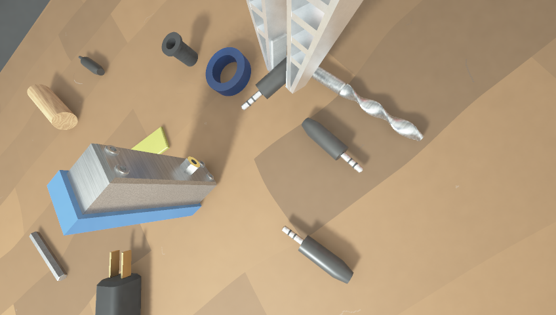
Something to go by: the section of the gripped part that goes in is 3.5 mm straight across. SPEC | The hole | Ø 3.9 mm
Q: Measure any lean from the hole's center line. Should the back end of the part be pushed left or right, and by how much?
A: Left, 4.8°
